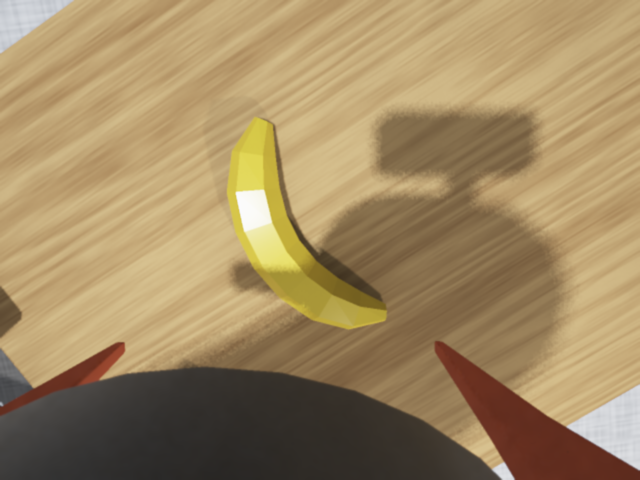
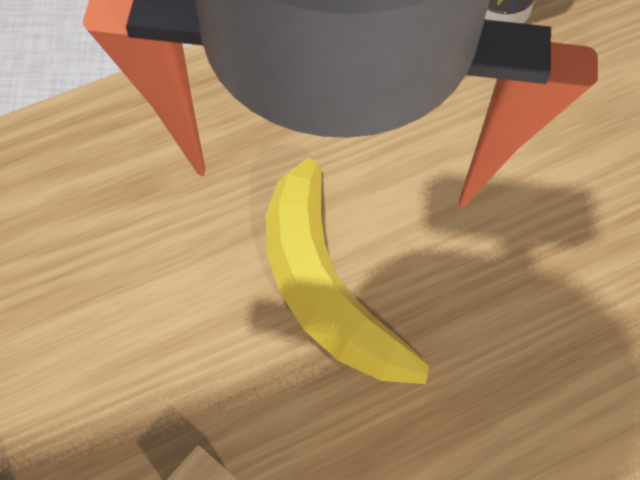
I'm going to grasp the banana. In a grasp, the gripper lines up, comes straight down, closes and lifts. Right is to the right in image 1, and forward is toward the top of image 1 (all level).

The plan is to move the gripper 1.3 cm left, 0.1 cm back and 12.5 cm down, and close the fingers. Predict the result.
It's held firmly, and lifts cleanly.

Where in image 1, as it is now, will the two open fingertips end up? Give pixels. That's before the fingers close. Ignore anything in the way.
(187, 265) and (357, 265)
